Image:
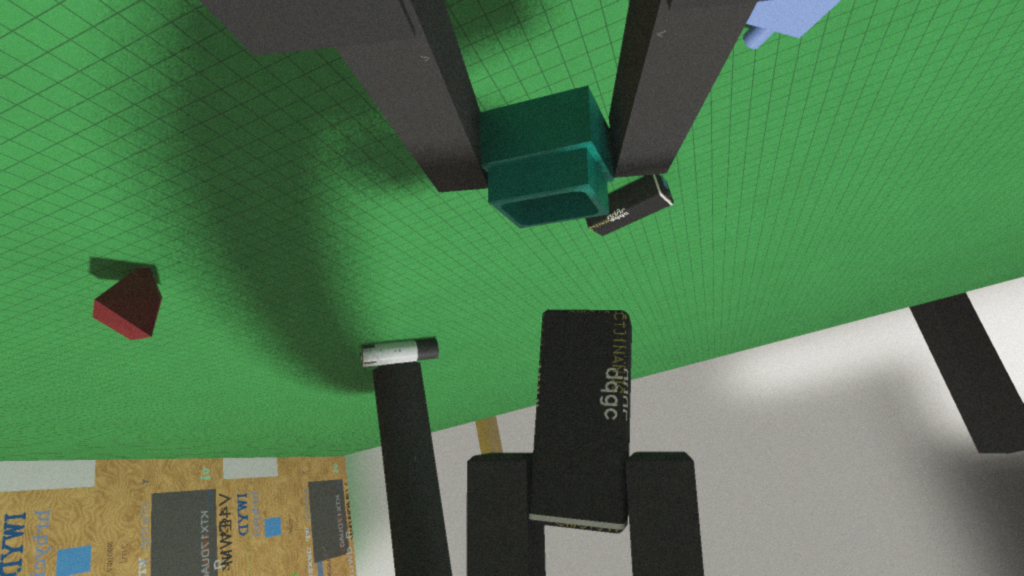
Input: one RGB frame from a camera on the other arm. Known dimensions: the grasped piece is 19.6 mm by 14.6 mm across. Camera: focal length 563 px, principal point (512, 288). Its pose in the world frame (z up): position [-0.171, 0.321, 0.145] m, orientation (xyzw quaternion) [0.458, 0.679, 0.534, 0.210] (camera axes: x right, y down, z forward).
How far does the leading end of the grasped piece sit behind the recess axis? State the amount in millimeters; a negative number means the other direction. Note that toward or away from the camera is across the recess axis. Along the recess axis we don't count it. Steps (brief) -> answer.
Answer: Tip at (588, 316), recess at (550, 209)
Gap along the axis ≈ 26.4 mm
Pushed straight in, it lands at (583, 211)
Its miss has a component of 4.0 px away from the viewer
Scale that way ≈ 1.51 px/mm
Offset = 4.0 / 1.51 = 2.6 mm
So: 2.6
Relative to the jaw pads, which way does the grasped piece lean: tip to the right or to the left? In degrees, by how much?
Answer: right, 5 deg
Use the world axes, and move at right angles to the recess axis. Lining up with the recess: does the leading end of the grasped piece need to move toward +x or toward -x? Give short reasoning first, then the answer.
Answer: Move to the right ≈ -7.9 mm, along [-0.59, 0.79, 0.20]
Move away from the viewer ≈ -2.7 mm, along [0.79, 0.61, -0.09]
x: -7.9 × -0.59 + -2.7 × 0.79 = 2.5 mm
So: +x
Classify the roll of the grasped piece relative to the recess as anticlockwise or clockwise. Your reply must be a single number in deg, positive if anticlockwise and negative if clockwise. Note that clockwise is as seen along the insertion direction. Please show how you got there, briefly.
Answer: Across its tip, its midline runs from (551, 316) to (626, 317)
Matched to the recess, that would run from (552, 317) to (626, 315)
So it's rolled about 8° clockwise
So: -8
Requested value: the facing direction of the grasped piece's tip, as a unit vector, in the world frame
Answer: [-0.20, 0.21, -0.96]
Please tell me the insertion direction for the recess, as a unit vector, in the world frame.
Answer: [-0.19, 0.11, -0.98]
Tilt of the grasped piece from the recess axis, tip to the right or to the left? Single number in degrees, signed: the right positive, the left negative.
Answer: 5
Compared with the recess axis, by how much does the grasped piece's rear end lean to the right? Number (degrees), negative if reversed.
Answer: -5
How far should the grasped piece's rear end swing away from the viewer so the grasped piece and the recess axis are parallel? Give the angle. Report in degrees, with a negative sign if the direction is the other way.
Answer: 3
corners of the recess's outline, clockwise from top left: (497, 205), (583, 189), (601, 213), (522, 226)
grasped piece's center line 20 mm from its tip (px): (584, 402)
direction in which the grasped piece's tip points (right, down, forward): [0.08, -0.96, 0.28]
